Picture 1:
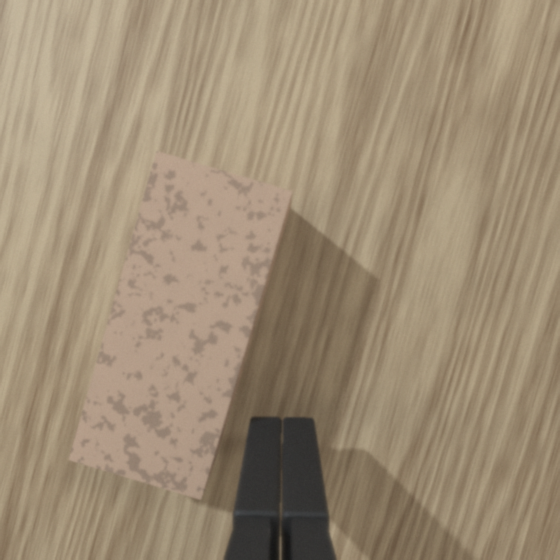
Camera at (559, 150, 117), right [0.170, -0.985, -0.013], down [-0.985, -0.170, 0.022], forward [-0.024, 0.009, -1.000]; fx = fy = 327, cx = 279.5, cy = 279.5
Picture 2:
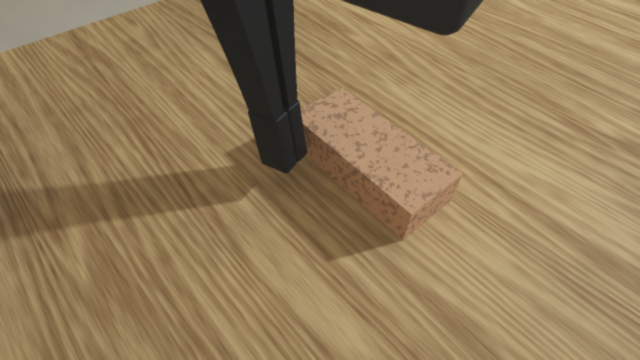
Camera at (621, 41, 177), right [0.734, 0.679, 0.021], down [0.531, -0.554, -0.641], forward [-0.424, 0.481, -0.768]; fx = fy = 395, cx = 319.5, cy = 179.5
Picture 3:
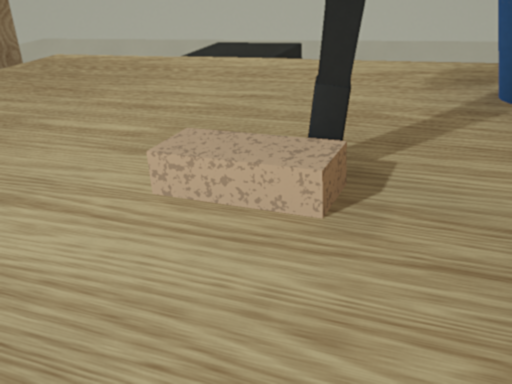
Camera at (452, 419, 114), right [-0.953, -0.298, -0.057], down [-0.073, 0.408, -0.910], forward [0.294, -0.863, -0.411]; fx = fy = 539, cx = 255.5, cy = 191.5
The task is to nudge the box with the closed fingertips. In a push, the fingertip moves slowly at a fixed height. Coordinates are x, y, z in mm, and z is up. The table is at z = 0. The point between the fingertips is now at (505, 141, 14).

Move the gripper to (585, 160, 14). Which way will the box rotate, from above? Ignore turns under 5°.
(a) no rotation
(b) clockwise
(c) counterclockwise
c
